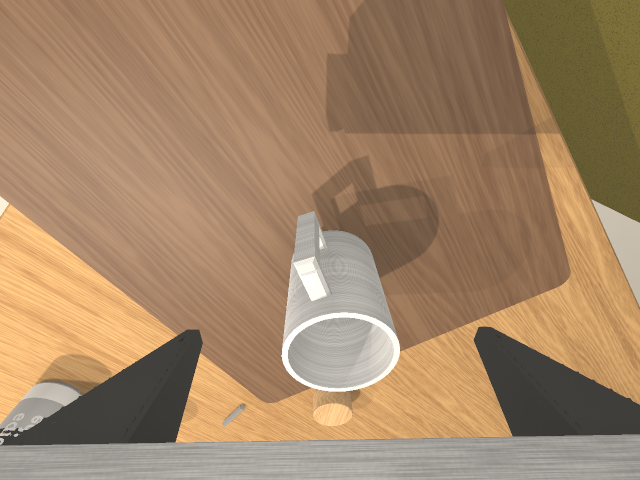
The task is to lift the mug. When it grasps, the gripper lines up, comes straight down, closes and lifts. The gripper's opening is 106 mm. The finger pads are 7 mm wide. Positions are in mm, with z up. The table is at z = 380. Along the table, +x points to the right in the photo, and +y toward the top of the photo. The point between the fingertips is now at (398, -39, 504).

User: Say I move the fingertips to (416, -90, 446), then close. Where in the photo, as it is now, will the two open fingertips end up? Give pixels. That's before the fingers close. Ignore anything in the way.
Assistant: (274, 320) and (439, 318)

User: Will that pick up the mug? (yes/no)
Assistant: yes

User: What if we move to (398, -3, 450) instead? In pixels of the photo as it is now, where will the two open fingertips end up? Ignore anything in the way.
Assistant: (222, 194) and (443, 194)

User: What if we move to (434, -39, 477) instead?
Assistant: (298, 288) and (525, 287)

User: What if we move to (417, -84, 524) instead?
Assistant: (254, 453) and (514, 448)

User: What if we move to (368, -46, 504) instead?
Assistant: (127, 351) and (395, 348)
